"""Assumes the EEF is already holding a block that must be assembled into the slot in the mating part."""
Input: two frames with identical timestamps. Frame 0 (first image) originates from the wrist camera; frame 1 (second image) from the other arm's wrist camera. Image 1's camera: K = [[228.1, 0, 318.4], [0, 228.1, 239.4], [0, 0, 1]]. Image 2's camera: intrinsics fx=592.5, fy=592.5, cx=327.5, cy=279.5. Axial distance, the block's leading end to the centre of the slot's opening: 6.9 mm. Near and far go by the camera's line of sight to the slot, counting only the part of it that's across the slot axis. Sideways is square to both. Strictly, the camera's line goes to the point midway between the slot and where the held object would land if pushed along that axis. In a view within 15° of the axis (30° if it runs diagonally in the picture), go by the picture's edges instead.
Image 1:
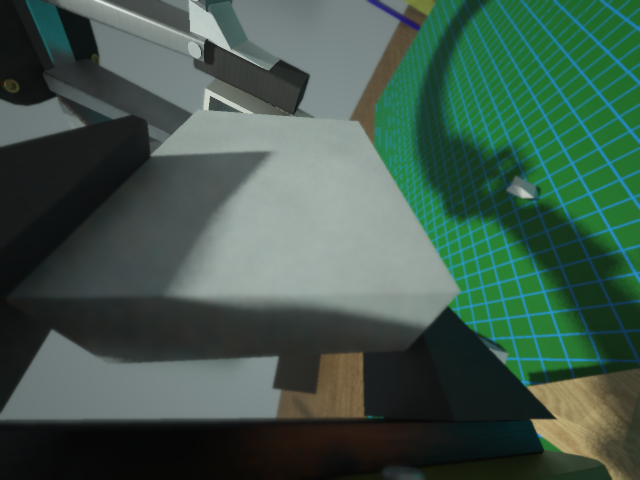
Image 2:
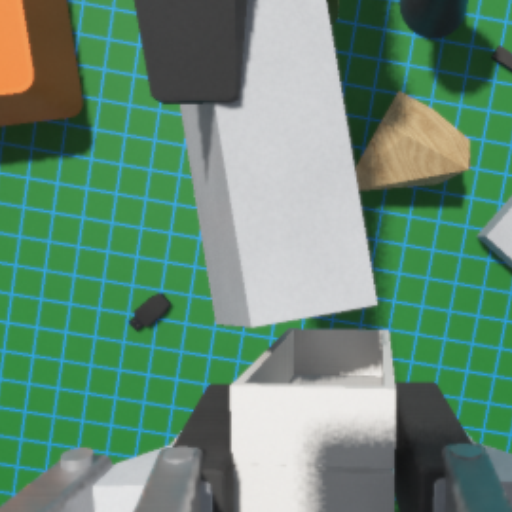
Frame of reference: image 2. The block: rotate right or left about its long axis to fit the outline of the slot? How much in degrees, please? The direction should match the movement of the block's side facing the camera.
Left, 22°
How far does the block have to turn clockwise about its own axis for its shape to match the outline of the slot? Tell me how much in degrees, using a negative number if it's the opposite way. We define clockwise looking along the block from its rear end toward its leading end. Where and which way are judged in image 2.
22
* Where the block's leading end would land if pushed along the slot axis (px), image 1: (285, 137)
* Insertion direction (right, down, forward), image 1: [0.07, -0.78, 0.62]
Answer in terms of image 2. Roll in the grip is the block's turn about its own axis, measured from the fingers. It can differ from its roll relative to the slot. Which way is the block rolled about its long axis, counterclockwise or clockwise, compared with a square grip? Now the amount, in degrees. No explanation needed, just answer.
Counterclockwise, 22°
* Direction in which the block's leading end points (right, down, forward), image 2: [0.16, 0.99, -0.01]
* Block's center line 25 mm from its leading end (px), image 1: (278, 179)
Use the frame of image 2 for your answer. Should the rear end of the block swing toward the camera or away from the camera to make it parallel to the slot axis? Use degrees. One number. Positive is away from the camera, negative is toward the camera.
-5
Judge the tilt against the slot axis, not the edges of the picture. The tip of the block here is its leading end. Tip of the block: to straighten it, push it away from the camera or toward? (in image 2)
Away
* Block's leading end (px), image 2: (281, 316)
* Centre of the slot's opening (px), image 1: (274, 155)
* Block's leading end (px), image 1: (282, 146)
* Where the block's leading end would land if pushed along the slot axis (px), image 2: (281, 349)
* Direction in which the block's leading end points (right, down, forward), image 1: [-0.07, -0.70, 0.71]
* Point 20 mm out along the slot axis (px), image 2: (328, 254)
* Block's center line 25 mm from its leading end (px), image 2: (261, 198)
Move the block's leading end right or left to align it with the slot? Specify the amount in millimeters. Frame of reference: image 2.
Right, 9.7 mm
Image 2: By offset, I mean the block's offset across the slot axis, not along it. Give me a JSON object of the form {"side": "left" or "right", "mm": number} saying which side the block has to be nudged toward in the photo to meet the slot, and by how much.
{"side": "right", "mm": 9.7}
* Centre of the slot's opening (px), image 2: (328, 351)
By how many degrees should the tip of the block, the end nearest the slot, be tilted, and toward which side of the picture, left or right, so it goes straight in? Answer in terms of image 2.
9° to the left
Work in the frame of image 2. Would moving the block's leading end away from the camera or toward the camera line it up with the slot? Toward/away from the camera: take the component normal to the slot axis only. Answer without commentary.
Toward
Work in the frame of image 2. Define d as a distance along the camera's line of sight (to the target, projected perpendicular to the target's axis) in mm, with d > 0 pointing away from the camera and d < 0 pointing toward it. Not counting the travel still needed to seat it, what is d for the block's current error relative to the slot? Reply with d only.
2.3
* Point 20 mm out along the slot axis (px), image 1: (264, 184)
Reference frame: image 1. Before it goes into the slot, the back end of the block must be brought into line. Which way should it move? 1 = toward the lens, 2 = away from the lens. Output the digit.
2
